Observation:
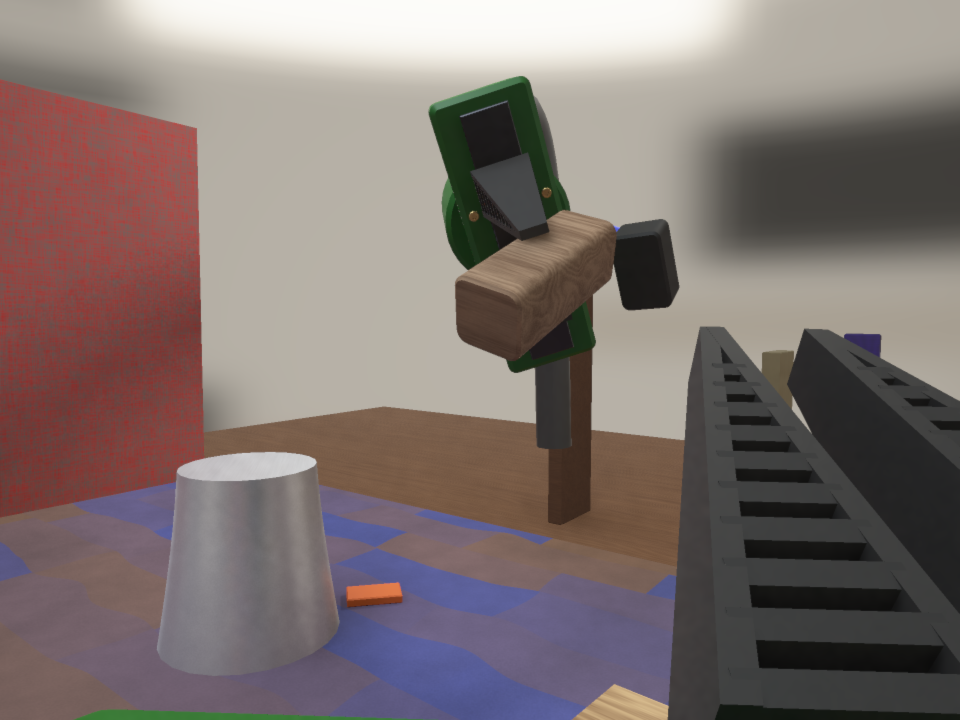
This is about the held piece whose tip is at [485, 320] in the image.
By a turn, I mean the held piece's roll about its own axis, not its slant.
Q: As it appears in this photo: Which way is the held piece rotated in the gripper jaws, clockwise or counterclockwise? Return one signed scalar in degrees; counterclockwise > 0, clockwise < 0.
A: -20
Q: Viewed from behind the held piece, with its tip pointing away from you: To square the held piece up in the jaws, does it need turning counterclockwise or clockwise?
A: clockwise
